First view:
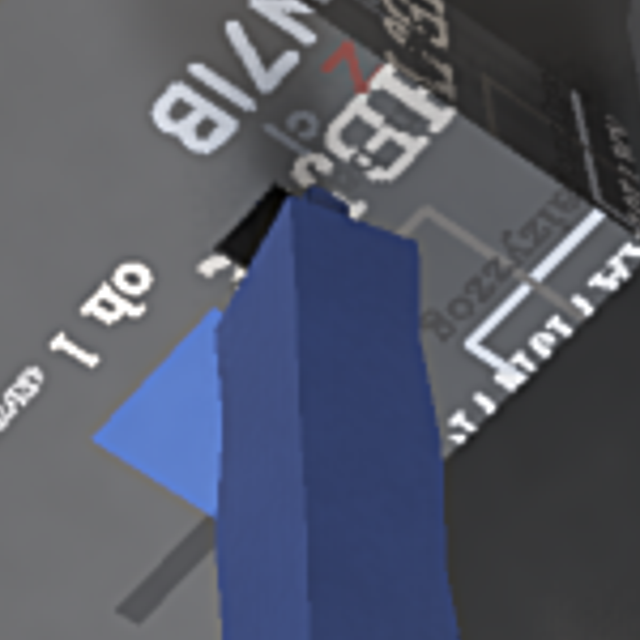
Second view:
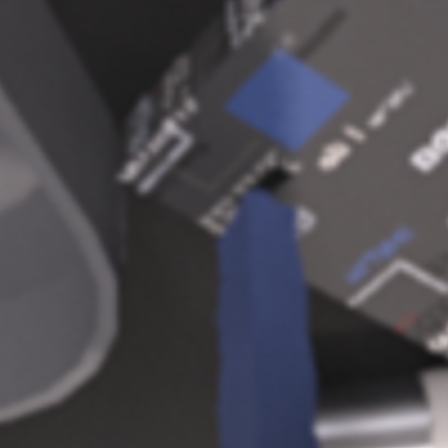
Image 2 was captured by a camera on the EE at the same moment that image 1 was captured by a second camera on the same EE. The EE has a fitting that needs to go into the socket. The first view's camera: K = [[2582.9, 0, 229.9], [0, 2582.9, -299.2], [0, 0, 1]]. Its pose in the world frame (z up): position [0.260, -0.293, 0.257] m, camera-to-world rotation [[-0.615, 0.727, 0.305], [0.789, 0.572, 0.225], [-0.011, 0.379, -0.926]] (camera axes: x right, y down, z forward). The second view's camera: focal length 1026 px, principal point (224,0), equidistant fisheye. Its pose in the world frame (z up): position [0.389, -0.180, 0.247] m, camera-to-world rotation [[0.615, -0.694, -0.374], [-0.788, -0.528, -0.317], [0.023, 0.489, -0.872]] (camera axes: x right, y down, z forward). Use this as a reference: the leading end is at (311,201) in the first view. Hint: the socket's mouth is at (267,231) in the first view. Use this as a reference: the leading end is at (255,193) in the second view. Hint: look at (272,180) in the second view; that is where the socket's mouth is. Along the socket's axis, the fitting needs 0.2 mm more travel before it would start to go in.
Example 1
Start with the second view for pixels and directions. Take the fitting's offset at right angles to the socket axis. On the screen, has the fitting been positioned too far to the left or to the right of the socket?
It has been positioned too far to the left.
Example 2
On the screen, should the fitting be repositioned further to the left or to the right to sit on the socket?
It should be repositioned further to the right.
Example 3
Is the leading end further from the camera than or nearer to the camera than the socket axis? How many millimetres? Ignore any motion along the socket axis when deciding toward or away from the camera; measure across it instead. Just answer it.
2 mm further
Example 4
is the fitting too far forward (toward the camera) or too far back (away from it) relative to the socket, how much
too far back, 2 mm
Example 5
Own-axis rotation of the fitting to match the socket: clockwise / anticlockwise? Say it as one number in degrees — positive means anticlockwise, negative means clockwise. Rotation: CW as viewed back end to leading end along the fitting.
-14
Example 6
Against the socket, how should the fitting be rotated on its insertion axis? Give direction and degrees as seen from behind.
Clockwise 14°
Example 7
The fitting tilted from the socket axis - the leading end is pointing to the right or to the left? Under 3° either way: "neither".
neither
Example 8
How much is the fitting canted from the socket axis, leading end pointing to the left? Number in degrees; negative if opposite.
-1
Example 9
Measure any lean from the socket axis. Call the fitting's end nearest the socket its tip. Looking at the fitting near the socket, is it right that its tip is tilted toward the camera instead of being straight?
No
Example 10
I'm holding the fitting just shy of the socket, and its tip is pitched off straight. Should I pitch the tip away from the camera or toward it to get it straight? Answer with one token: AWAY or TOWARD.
TOWARD
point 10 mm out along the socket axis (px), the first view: (267,341)
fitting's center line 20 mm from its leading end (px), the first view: (325,457)
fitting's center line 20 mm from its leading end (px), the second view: (260,289)
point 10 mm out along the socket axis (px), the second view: (277,229)
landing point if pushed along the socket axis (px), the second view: (255,192)
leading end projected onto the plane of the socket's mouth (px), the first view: (310,199)
